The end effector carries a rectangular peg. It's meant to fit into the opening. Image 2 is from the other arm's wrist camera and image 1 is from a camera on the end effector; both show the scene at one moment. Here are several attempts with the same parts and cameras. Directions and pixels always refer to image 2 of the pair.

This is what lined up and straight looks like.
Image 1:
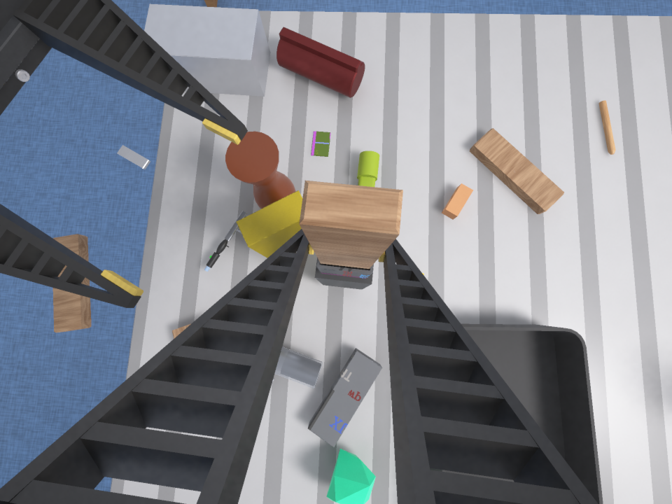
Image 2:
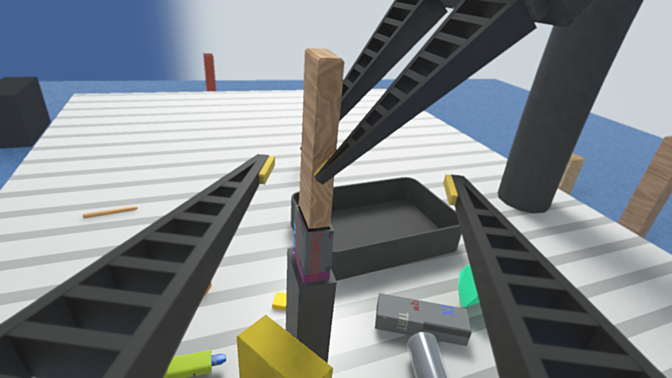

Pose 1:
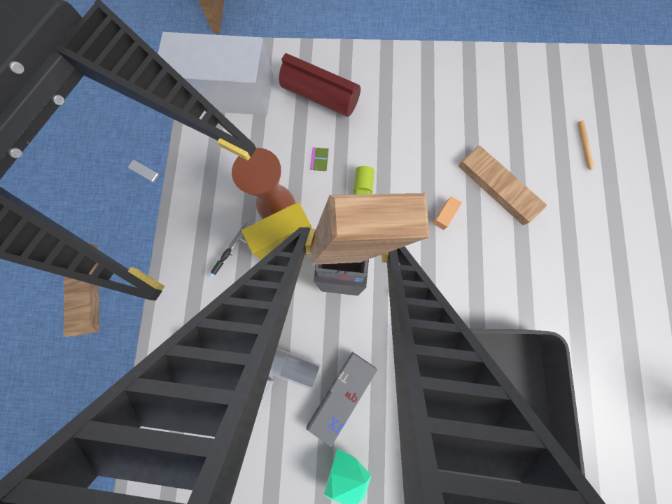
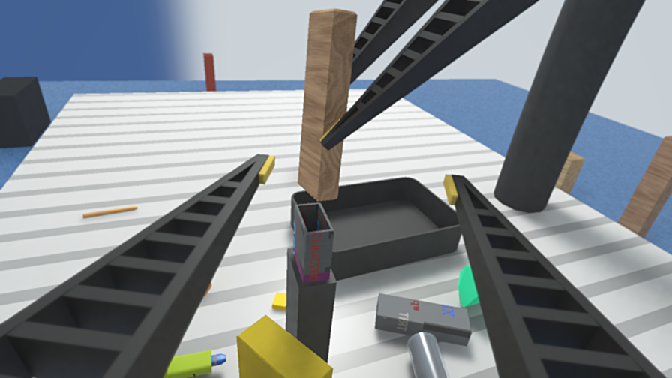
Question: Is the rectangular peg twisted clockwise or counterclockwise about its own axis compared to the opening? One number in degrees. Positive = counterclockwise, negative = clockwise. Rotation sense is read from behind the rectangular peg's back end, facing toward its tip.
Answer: 10
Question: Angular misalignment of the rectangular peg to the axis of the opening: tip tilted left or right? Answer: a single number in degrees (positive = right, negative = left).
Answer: -1
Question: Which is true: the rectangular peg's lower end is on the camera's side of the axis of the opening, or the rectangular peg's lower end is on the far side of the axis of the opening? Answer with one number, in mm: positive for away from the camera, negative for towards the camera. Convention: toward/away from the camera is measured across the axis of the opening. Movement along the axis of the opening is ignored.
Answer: -4
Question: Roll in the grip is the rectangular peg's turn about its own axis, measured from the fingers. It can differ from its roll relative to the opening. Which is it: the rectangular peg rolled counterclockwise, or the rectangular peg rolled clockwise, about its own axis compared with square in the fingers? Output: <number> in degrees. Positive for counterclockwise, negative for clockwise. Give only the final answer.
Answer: 10
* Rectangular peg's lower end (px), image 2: (316,192)

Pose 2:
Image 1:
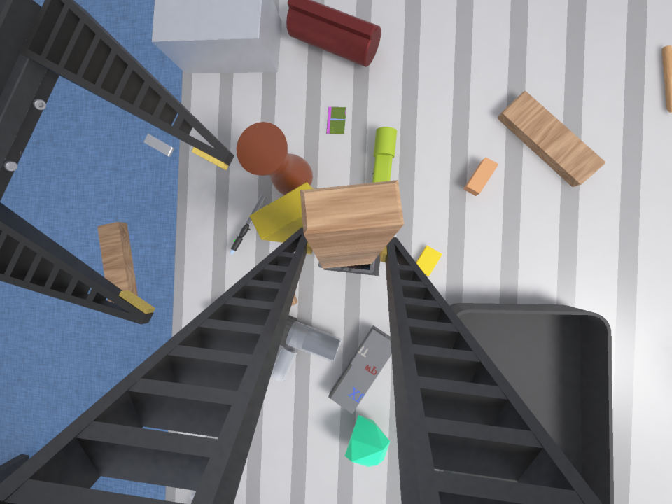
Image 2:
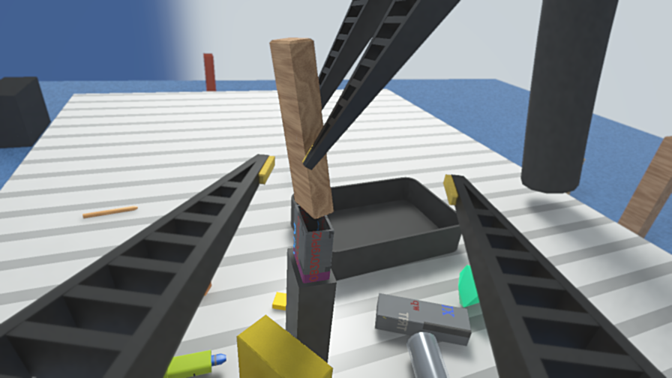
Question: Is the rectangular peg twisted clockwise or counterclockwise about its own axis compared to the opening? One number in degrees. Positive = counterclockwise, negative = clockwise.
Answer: 12
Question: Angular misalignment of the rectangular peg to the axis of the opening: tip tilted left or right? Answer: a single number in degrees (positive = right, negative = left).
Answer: 10
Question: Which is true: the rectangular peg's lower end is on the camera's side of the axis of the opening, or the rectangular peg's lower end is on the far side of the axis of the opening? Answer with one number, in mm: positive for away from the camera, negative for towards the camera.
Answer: 0
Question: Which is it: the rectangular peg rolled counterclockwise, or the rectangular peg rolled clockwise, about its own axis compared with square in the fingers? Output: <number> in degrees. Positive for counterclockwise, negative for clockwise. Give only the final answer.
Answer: 12
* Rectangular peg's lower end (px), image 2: (313,207)
